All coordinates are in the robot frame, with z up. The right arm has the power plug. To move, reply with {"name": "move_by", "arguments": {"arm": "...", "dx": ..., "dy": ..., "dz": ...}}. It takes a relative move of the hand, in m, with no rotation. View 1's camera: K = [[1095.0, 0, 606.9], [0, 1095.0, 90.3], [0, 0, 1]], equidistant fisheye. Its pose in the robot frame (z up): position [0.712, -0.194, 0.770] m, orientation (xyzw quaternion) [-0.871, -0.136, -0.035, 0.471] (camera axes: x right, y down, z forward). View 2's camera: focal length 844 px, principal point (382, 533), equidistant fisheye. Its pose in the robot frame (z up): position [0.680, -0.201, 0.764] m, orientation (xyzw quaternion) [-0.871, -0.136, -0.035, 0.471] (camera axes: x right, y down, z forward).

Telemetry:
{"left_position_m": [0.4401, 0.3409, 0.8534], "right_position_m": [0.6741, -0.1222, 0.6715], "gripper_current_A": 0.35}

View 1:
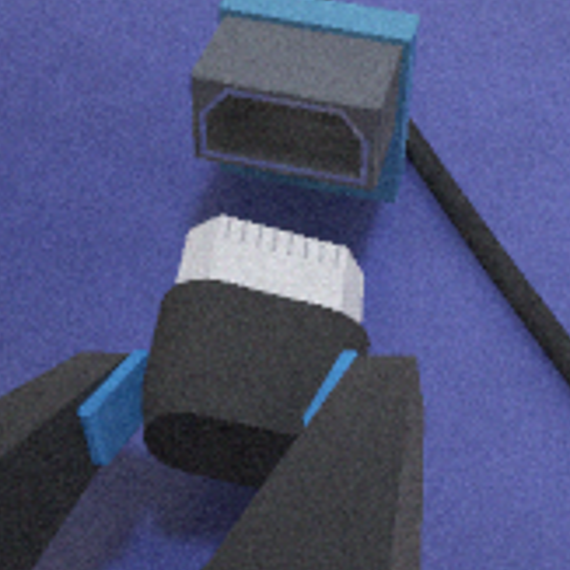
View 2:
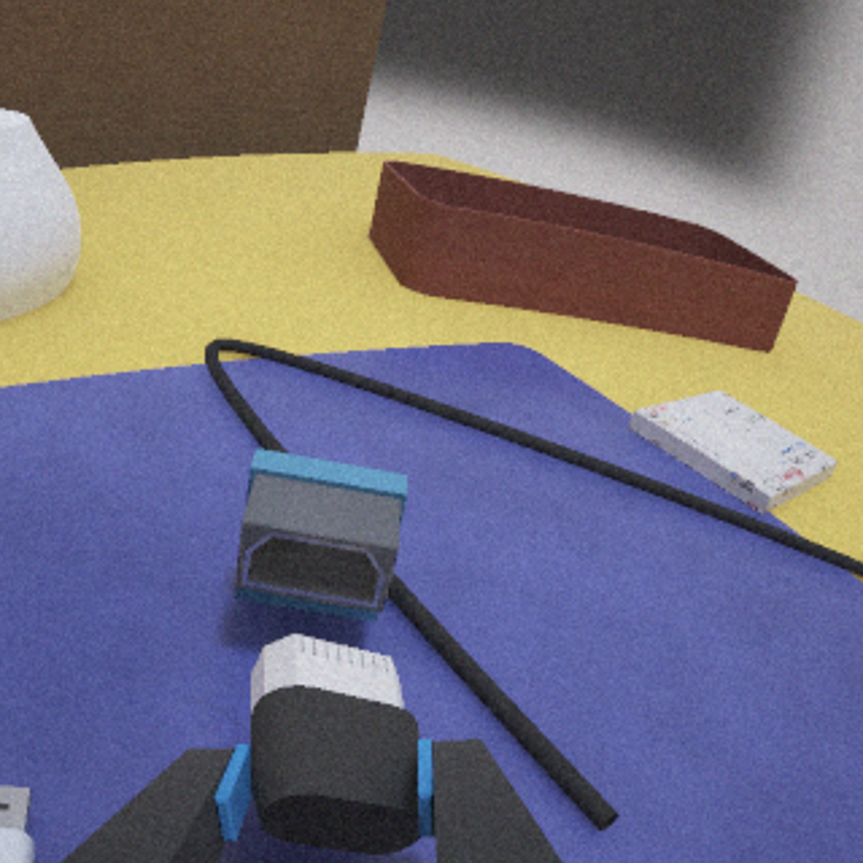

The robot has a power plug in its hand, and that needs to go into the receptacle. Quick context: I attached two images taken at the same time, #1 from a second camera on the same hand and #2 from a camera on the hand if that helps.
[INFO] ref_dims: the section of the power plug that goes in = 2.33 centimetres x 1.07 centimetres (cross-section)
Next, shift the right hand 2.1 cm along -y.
{"name": "move_by", "arguments": {"arm": "right", "dx": 0.0000, "dy": -0.0210, "dz": 0.0000}}
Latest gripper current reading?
0.35 A
